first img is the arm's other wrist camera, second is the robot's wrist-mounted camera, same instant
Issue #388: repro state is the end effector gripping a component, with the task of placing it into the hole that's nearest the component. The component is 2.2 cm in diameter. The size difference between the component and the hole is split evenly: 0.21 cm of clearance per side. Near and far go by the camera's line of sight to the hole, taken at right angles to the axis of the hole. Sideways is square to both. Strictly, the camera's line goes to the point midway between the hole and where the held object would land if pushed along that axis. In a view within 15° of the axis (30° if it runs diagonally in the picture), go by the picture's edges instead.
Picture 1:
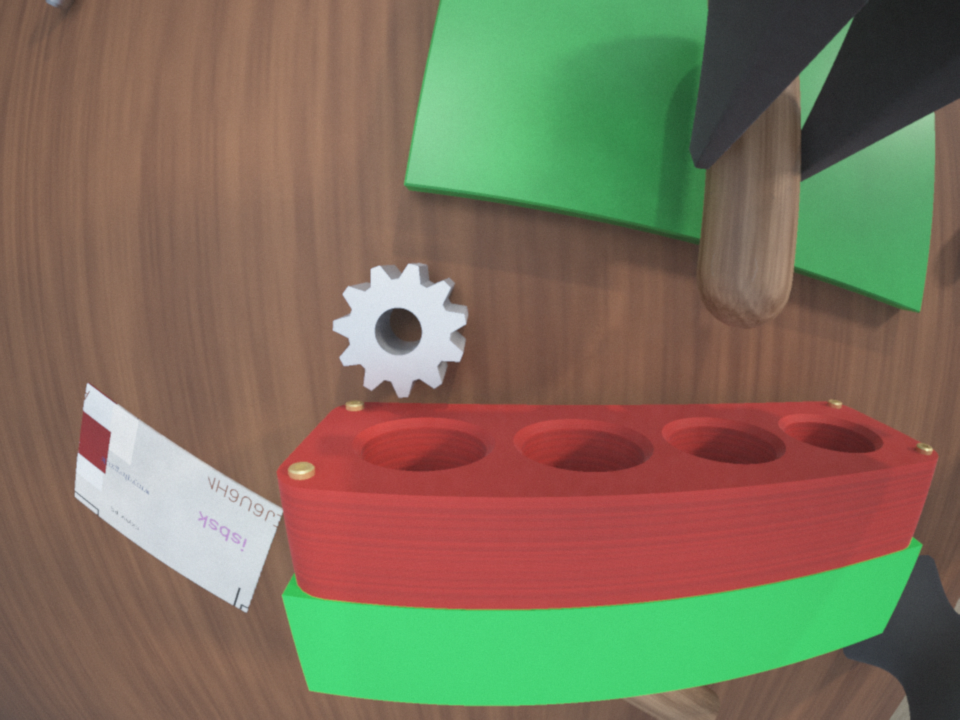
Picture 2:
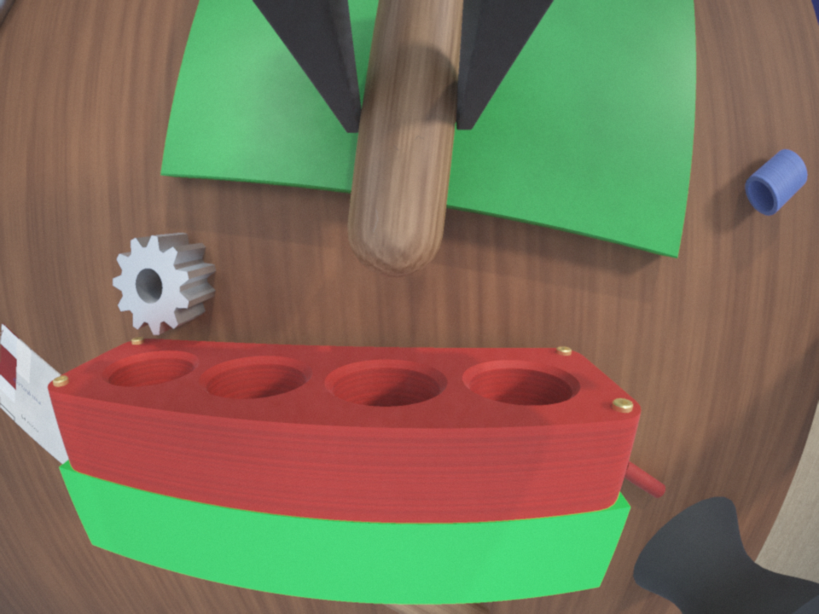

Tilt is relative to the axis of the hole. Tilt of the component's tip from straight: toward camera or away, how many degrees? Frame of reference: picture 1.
Toward, 4.4°
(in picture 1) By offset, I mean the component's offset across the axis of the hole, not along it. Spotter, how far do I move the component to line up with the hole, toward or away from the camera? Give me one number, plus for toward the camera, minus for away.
+2.4 mm
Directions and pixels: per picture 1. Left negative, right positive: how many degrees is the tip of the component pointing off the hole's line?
-4.0°
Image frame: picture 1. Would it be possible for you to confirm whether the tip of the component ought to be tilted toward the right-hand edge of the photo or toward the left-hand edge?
It ought to be tilted toward the right-hand edge.
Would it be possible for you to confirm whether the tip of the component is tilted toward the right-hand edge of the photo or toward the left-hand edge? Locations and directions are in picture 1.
It is tilted toward the left-hand edge.
